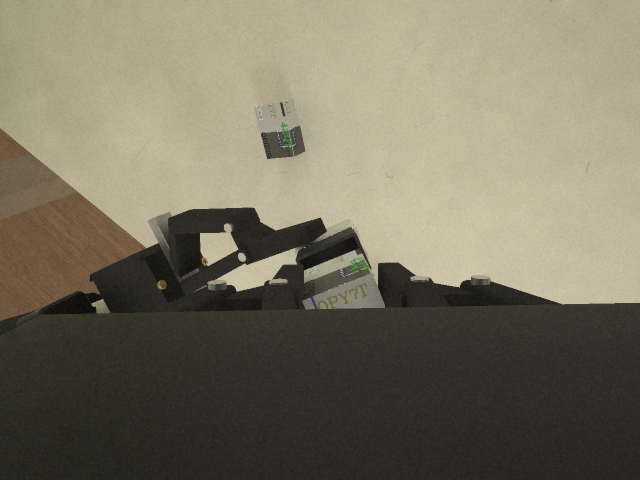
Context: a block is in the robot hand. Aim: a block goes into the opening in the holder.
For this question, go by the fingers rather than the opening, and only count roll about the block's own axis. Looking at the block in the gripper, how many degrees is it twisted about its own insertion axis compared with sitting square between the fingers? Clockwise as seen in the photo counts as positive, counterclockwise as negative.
-21°

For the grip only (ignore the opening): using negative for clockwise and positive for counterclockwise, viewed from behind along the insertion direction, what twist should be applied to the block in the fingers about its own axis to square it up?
-21°

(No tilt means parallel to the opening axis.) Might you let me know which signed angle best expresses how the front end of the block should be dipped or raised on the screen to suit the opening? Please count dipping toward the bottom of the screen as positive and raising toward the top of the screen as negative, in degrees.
+3°

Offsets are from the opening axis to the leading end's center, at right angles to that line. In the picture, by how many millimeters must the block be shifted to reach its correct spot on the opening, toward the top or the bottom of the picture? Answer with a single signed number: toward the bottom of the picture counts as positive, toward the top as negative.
-2 mm

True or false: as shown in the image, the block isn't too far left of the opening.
True

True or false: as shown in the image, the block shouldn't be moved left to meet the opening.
False

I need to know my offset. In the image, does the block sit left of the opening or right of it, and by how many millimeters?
Right of it, 1 mm

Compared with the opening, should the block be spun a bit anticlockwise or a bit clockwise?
anticlockwise

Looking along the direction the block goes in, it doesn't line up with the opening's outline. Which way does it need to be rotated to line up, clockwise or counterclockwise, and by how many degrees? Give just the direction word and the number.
counterclockwise 2

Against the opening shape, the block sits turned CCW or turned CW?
CW
